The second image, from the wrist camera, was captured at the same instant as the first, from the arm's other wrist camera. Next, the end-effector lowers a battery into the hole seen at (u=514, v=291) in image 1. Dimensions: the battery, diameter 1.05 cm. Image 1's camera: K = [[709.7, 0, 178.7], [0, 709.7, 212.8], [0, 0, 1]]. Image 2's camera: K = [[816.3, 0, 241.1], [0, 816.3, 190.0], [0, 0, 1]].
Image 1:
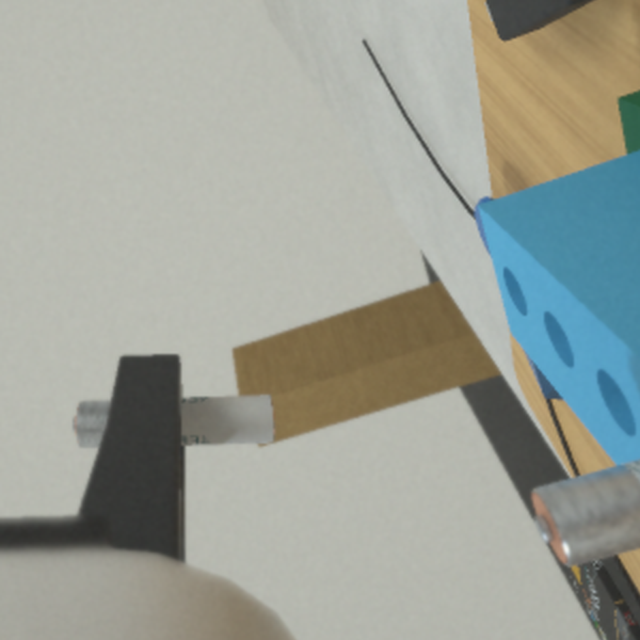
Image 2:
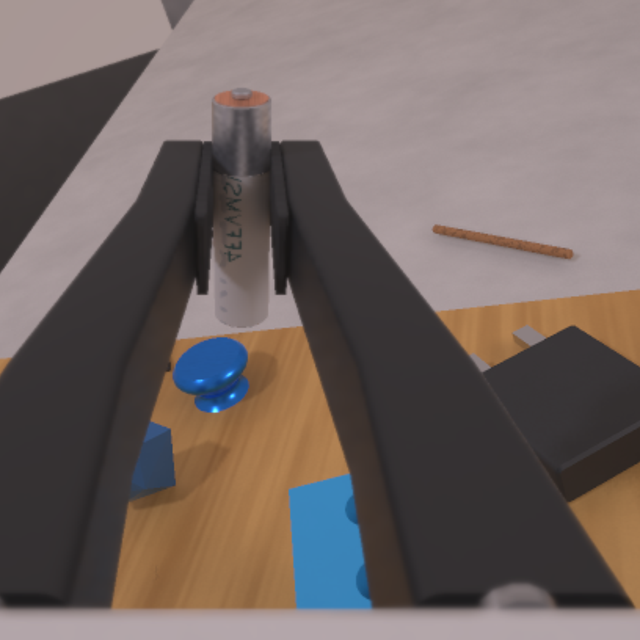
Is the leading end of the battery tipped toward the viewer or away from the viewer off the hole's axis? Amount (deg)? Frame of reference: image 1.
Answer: Away, 11°
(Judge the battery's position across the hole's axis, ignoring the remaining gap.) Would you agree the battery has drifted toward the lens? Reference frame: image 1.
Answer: No
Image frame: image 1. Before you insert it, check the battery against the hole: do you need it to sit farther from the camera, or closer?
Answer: Closer
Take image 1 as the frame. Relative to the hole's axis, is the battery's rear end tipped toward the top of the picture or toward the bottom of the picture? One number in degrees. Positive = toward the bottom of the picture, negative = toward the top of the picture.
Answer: -15
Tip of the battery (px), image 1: (272, 418)
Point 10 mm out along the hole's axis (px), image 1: (468, 306)
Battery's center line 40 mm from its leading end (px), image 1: (96, 423)
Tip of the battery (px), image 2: (241, 314)
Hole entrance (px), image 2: (369, 505)
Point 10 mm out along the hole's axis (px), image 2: (357, 472)
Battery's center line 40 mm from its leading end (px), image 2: (241, 119)
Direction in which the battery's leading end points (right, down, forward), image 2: [0.00, 0.92, 0.40]
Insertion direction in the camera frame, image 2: [0.32, 0.87, 0.37]
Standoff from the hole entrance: 58.6 mm
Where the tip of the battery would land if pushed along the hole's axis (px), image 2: (326, 528)
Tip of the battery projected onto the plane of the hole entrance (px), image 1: (531, 338)
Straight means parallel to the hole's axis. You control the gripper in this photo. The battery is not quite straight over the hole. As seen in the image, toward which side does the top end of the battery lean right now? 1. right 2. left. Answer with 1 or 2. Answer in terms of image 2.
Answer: 1
